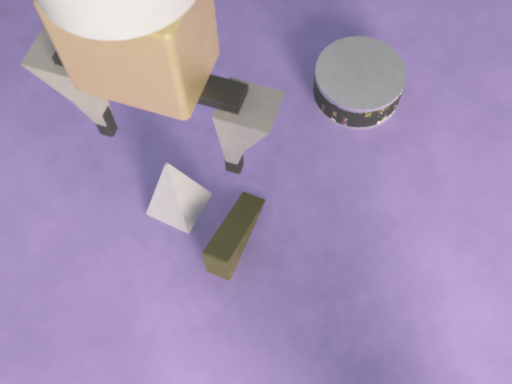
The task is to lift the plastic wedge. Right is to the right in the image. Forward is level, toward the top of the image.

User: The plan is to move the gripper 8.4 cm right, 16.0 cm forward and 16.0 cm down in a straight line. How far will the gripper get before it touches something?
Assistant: About 22.0 cm
